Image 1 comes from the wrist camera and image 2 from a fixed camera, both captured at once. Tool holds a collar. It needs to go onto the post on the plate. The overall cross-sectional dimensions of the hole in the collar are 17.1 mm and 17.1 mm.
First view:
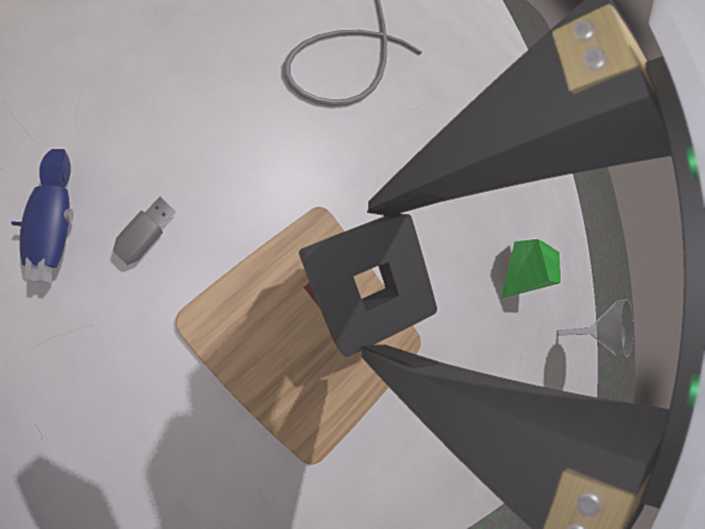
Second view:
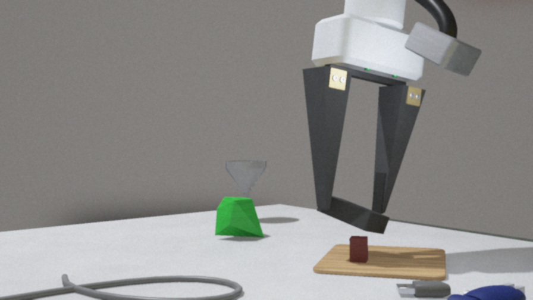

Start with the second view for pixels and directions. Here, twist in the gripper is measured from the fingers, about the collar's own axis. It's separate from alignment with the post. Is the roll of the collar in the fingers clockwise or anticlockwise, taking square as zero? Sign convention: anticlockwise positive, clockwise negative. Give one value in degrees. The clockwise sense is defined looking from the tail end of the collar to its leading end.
25.8

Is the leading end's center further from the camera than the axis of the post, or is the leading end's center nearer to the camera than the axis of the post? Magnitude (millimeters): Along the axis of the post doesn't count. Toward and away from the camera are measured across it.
Further, 5.2 mm

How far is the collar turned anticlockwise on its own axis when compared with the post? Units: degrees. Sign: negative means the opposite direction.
-14.4

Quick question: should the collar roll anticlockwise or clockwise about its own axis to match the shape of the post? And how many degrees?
Anticlockwise, 14.4 degrees

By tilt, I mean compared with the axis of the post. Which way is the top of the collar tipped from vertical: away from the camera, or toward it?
away

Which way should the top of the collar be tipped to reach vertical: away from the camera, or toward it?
toward
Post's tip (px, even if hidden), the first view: (337, 285)
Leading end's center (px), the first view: (364, 279)
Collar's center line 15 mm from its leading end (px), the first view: (375, 285)
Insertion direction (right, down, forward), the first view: [-0.48, 0.16, 0.86]
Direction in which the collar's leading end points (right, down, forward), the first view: [-0.30, -0.15, 0.94]
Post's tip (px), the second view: (358, 237)
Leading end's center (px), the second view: (350, 222)
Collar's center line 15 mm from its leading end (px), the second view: (356, 207)
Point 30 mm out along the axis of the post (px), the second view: (358, 204)
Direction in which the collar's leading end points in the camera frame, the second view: [-0.35, 0.94, 0.00]
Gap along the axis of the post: 12.6 mm
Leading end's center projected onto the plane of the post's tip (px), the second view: (350, 236)
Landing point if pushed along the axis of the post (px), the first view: (352, 282)

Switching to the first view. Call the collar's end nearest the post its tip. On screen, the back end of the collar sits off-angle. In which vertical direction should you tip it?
Up

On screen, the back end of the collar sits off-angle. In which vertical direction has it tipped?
Down
